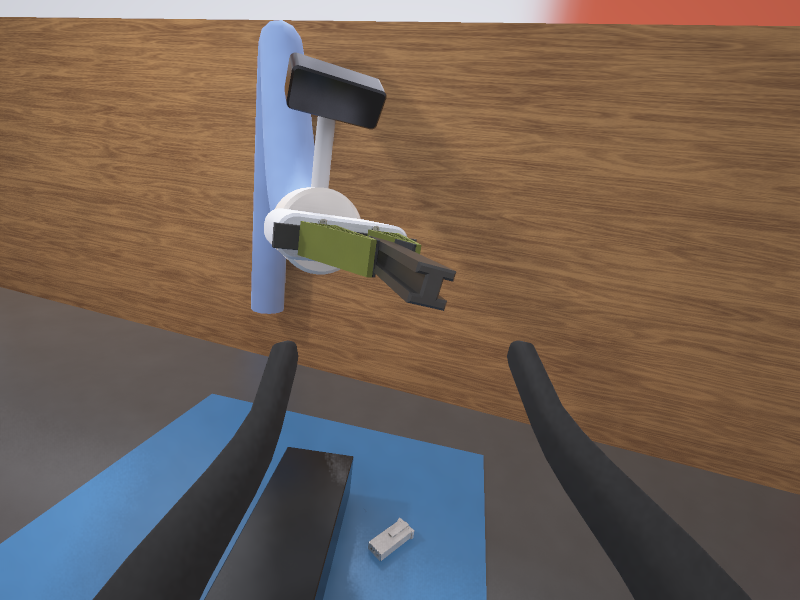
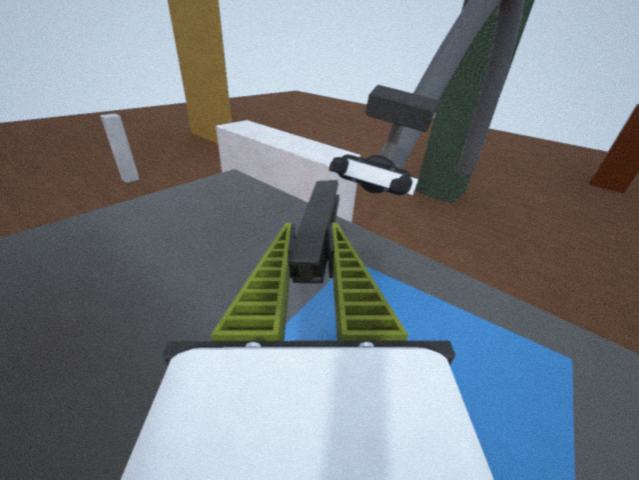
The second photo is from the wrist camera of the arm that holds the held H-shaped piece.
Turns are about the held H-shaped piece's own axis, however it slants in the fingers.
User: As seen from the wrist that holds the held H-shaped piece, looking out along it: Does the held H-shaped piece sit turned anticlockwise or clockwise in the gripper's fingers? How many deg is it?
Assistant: 8° anticlockwise

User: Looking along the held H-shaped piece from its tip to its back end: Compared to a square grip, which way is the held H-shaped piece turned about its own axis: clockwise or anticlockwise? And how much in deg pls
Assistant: 8° clockwise

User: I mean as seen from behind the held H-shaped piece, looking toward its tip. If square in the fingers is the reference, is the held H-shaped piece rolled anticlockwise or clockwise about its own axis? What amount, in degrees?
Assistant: 8° anticlockwise
